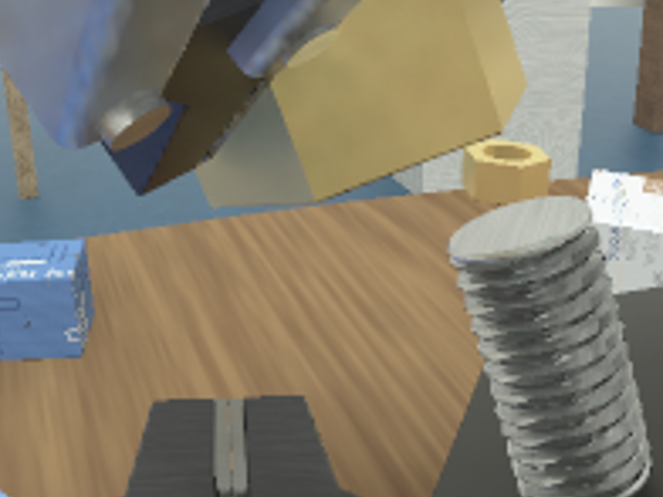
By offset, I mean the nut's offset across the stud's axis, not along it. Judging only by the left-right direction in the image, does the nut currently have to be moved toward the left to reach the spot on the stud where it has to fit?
No
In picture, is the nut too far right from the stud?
No
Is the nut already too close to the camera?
Yes
